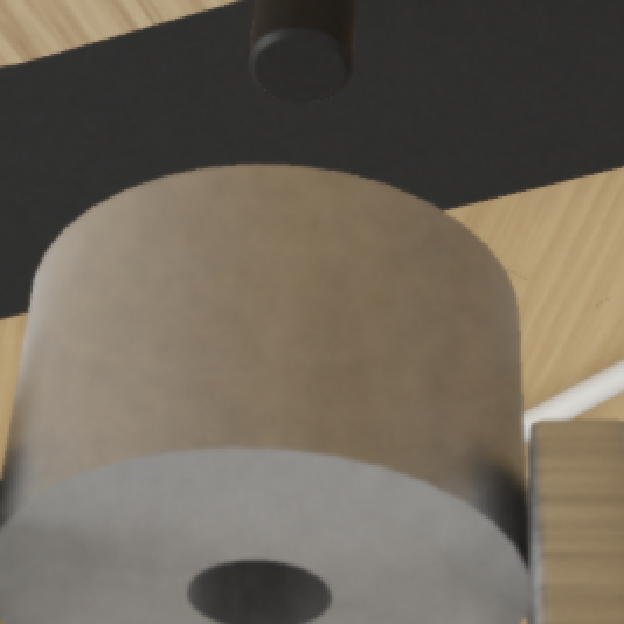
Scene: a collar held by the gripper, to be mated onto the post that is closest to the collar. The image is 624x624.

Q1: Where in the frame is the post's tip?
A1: (299, 70)

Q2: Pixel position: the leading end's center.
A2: (277, 320)

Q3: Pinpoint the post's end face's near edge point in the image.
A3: (302, 37)

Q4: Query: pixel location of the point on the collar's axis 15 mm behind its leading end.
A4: (262, 553)

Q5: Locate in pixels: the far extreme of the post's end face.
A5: (296, 102)

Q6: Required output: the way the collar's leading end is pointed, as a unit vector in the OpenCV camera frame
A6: [0.00, -0.76, 0.65]

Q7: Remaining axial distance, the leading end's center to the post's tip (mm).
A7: 19.7 mm

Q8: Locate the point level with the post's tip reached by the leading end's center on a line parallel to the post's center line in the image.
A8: (300, 77)

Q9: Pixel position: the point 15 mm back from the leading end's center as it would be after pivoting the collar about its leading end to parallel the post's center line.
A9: (255, 549)

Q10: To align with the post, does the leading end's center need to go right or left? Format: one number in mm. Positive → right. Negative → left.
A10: -0.1

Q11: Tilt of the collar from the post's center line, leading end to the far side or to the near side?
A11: Near side

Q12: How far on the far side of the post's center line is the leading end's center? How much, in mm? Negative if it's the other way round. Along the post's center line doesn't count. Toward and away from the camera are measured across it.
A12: 0.6

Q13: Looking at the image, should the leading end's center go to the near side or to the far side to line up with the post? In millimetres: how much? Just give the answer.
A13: Near side, 0.6 mm

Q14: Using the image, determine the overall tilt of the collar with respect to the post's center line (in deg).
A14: 2°
